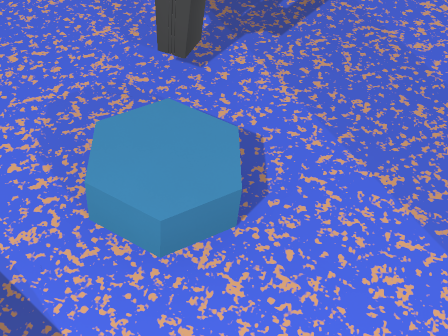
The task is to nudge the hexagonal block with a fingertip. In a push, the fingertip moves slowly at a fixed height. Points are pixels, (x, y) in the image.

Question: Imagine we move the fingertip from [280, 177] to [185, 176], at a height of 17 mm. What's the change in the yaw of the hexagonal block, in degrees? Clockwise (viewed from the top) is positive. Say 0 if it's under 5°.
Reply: 24
